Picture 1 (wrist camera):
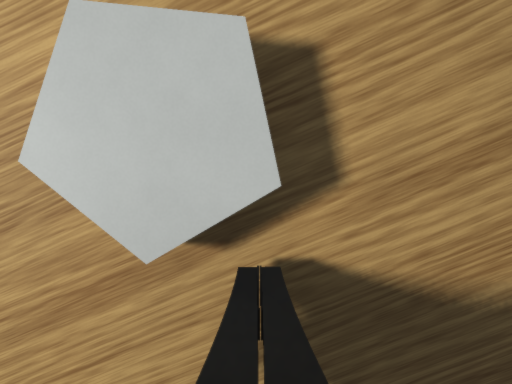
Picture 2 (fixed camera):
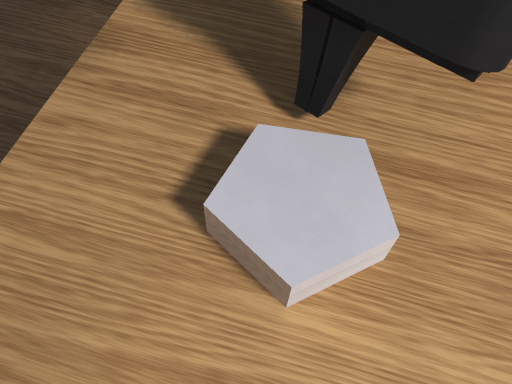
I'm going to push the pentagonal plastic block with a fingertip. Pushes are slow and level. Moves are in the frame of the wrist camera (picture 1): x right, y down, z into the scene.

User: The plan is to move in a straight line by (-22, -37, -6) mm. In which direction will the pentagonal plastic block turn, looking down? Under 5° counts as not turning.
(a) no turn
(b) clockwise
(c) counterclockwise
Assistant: a

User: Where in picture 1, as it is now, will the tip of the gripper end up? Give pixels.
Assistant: (199, 182)

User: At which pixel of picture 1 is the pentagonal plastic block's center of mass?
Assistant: (163, 131)

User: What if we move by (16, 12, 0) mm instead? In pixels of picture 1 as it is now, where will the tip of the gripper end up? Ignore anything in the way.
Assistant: (300, 311)
